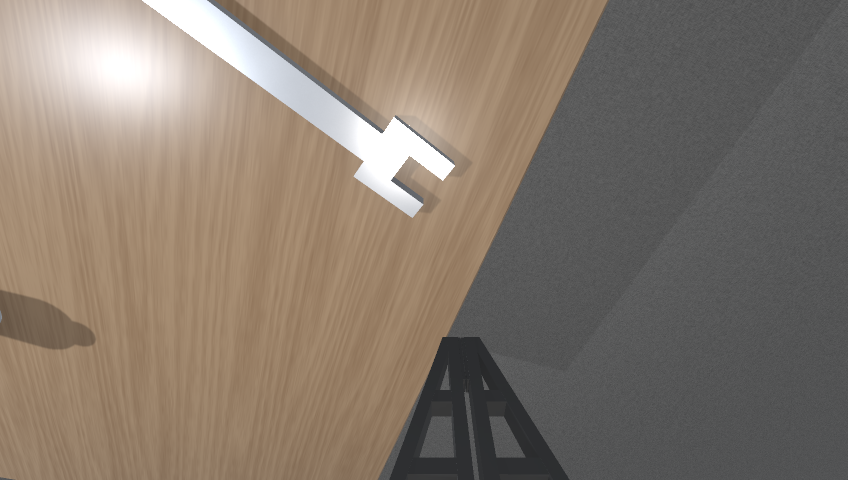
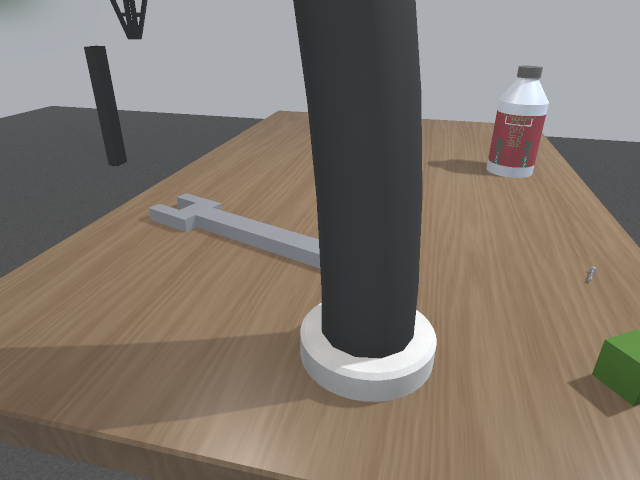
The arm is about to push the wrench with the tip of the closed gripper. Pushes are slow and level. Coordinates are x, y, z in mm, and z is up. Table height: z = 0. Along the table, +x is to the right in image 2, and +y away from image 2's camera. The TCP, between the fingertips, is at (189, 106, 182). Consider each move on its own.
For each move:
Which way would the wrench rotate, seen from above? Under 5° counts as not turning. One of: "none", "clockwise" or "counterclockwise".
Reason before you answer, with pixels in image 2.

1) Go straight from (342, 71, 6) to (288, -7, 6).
Center of mass: (259, 234)
Path: (296, 223) to (233, 259)
Looking along the push, its line passes 13 mm left of the center of mass.
Pushing on the left turns it clockwise.
Answer: clockwise

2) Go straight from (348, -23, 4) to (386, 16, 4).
Center of mass: (259, 234)
Path: (298, 271) to (340, 250)
Looking along the push, its line passes 75 mm right of the center of mass.
Pushing on the right turns it counterclockwise.
Answer: counterclockwise

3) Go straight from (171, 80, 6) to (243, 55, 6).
Center of mass: (259, 234)
Path: (138, 219) to (199, 230)
Looking along the push, its line passes 9 mm right of the center of mass.
The fingertip meets that side 77° from head-on, so it slides along it, and the force ends up near the center of mass.
Answer: none

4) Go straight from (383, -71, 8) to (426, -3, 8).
Center of mass: (259, 234)
Path: (341, 298) to (385, 257)
Looking along the push, its line passes 126 mm right of the center of mass.
Pushing on the right turns it counterclockwise.
Answer: counterclockwise

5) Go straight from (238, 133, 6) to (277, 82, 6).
Center of mass: (259, 234)
Path: (211, 200) to (237, 218)
Looking along the push, its line passes 1 mm left of the center of mass.
That leaves almost no lever to turn it.
Answer: none

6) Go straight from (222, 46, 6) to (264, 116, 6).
Center of mass: (259, 234)
Path: (177, 233) to (230, 207)
Looking along the push, its line passes 74 mm left of the center of mass.
Pushing on the left turns it clockwise.
Answer: clockwise

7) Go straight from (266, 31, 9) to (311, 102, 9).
Center of mass: (259, 234)
Path: (217, 237) to (270, 210)
Looking along the push, its line passes 28 mm left of the center of mass.
Pushing on the left turns it clockwise.
Answer: clockwise
